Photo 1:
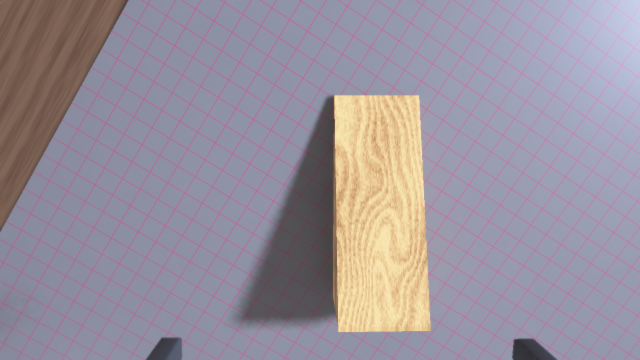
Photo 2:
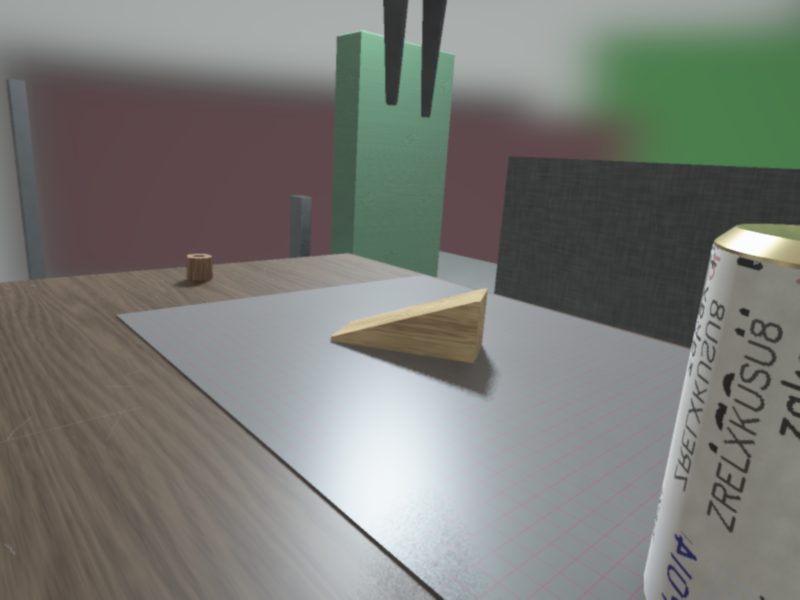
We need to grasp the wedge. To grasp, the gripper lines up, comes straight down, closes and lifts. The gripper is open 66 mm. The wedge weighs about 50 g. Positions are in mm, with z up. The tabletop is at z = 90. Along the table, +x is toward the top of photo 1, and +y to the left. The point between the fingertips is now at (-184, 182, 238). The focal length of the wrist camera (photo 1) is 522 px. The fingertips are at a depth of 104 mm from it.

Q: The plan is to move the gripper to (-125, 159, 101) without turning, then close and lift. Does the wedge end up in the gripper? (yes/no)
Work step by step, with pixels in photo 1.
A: Open fingertips: (300, 65) and (449, 68)
Their height above the table: 11 mm
Way in: clear.
Between the pads: nothing. They close 29 mm to the side of it.
Answer: no

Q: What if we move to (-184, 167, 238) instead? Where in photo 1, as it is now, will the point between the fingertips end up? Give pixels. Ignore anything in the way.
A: (426, 347)
